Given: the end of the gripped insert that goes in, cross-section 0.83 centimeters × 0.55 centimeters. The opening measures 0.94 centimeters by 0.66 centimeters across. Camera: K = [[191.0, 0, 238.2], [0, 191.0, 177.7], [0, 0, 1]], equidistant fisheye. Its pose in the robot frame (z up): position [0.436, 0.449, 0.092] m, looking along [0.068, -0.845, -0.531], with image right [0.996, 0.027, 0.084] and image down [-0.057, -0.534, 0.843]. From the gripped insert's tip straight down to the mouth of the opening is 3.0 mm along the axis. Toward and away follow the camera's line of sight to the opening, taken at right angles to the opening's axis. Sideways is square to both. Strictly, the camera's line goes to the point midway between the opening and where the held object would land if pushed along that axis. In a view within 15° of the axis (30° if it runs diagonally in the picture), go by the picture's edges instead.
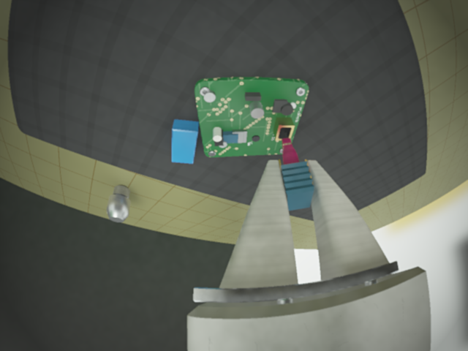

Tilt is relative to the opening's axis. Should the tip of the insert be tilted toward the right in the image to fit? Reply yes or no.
no
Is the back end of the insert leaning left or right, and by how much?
Left, 2°
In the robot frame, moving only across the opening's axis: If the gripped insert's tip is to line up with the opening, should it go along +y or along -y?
+y
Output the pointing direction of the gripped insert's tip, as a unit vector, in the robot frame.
[0.05, 0.00, -1.00]
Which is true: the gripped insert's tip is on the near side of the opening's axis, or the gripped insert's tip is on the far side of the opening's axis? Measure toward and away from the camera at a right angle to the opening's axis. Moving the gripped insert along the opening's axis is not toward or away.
far side
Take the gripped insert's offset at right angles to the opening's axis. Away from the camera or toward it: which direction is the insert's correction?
Toward the camera.
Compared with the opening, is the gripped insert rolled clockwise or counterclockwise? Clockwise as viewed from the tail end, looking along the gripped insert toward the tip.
counterclockwise
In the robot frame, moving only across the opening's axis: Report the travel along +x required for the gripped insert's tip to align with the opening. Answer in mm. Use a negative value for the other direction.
-1.3
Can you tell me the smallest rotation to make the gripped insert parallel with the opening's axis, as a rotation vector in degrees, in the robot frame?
[0, 3, 0]
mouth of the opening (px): (284, 133)
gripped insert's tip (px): (286, 142)
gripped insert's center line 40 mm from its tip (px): (299, 200)
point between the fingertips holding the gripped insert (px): (291, 162)
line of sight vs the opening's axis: 47°
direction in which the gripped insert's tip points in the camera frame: [-0.04, -0.84, 0.54]
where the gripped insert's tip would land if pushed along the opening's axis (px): (285, 139)
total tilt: 3°
